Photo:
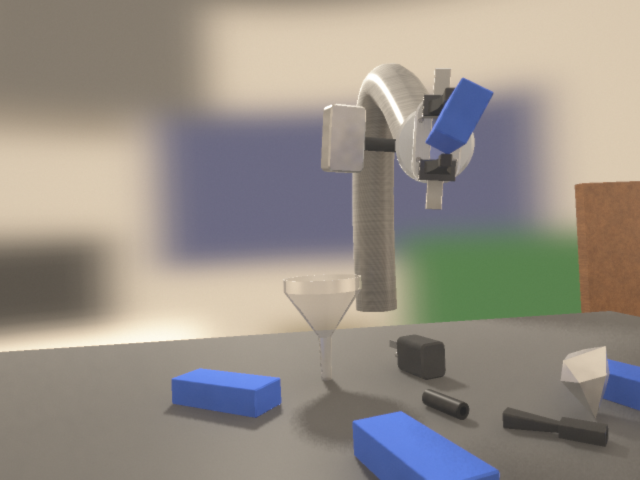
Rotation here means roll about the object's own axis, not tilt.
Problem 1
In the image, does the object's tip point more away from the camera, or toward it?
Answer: Toward

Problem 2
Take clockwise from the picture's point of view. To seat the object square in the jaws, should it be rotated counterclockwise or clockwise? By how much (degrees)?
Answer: Counterclockwise, 25°

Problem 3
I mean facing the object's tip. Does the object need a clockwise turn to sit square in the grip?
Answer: No

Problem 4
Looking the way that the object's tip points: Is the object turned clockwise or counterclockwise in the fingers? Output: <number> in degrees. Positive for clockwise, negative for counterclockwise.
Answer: -25
